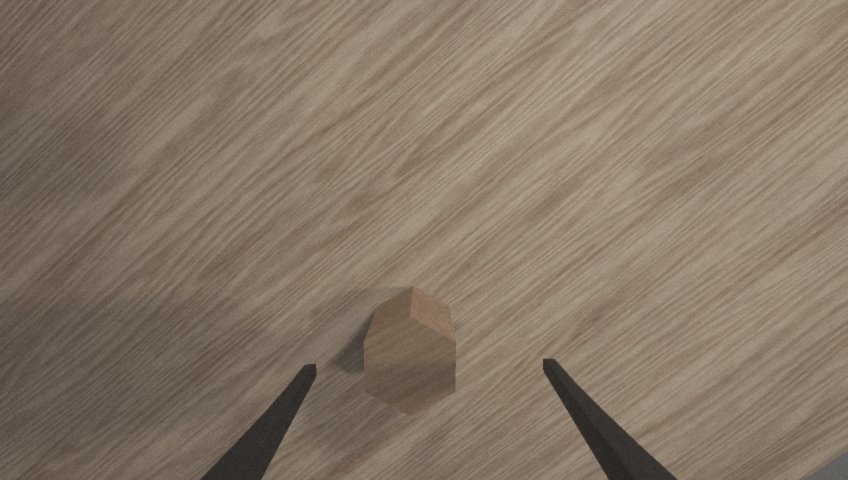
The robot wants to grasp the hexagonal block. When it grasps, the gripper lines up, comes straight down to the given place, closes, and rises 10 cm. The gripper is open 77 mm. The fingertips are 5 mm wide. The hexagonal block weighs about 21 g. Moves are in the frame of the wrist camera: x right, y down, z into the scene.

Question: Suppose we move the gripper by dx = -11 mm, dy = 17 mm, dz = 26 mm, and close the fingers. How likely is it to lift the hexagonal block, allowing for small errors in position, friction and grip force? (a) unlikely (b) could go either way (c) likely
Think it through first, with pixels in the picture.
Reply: Open fingertips: [305, 391] and [495, 386]
Their height above the table: 20 mm
Way in: clear.
The fingers overlap it by 21 mm from their tips.
They only catch its edge, so the first finger pushes it aside.
Answer: a
